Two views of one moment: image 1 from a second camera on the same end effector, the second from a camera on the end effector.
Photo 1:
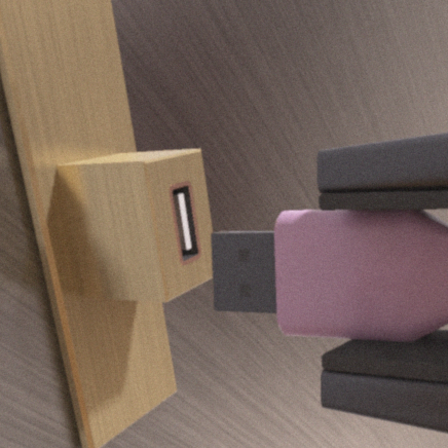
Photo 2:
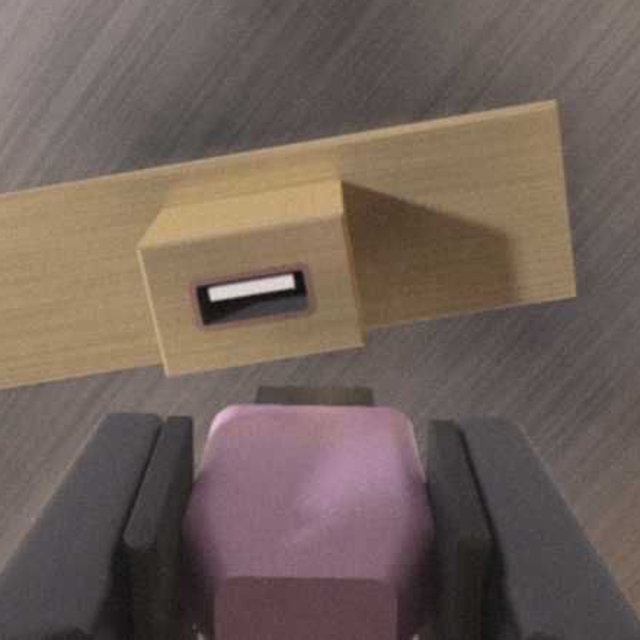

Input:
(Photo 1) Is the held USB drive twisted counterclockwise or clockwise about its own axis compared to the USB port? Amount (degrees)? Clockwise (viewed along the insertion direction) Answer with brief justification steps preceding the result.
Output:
Across its tip, its midline runs from x=216, y=232 to x=220, y=309
Matched to the USB port, that would run from x=213, y=233 to x=223, y=307
So it's rolled about 11° clockwise
=> 11° clockwise
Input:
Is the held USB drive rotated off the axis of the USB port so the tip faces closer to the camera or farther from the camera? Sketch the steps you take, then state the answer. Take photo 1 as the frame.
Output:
If it were straight, the held USB drive would be seen about 56° from end-on
It's seen about 60° from end-on
Its back end leans 60 - 56 = 4° farther from the camera, so its tip points closer to the camera
=> closer
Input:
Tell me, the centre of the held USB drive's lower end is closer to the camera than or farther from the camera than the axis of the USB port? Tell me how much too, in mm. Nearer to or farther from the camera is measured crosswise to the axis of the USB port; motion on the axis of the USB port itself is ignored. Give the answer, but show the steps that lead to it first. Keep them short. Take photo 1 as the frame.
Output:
Photo 1: tip at x=218, y=270, USB port at x=185, y=223
Photo 2: tip at x=314, y=406, USB port at x=252, y=297
Let g be the gap along the axis, d the offset away from photo 1's camera, and s the offset downward in photo 1
s ≈ 7.7 mm
In photo 1 it looks 4.9 mm out along the axis: 0.8 g + 0.59 d - 0.02 s = 4.9
In photo 2 it looks 9.6 mm out along the axis: 0.33 g - 0.94 d - 0.12 s = 9.6
Solving: g = 11.6 mm, d = -7.1 mm
=> 7.1 mm closer
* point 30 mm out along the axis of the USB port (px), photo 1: x=347, y=222
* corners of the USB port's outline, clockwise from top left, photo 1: x=171, y=189, x=188, y=184, x=199, y=254, x=182, y=261
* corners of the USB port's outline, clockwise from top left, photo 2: x=194, y=286, x=302, y=268, x=310, y=309, x=203, y=326
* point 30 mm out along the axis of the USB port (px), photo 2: x=227, y=415
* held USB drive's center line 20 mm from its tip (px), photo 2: x=310, y=497
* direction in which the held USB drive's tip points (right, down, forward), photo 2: [0.01, -0.21, 0.98]
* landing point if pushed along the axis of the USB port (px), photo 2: x=314, y=362
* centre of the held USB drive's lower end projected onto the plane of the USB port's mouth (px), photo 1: x=158, y=268
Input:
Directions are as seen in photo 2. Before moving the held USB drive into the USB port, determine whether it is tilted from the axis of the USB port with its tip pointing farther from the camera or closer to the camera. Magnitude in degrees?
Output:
3° farther
